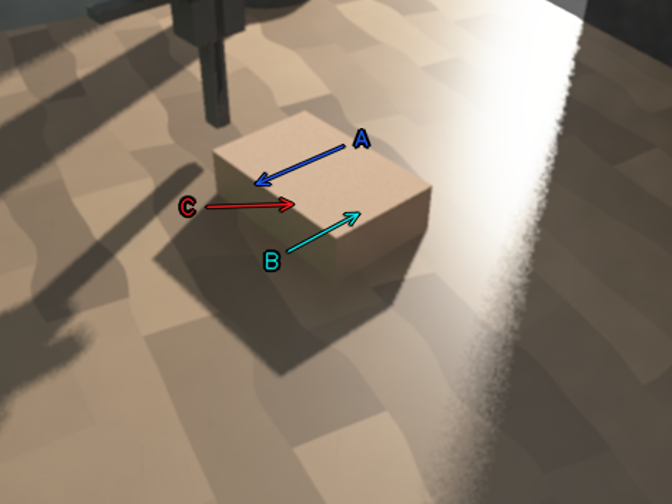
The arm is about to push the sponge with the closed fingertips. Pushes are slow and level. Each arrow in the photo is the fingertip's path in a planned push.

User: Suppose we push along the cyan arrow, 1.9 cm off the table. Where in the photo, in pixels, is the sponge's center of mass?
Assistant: [318, 189]

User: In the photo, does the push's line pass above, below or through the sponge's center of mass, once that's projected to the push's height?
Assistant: Below it

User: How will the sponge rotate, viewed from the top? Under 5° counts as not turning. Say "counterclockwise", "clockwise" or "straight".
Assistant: counterclockwise
